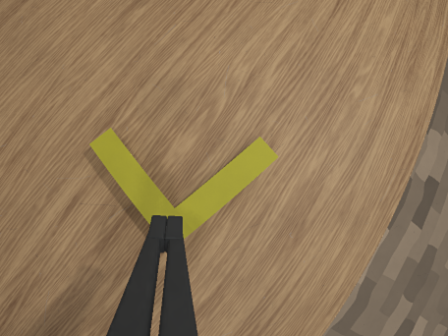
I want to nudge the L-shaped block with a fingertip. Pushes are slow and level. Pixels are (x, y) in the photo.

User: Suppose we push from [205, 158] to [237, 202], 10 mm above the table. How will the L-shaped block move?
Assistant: It slides, and turns clockwise by about 30° (seen from above).
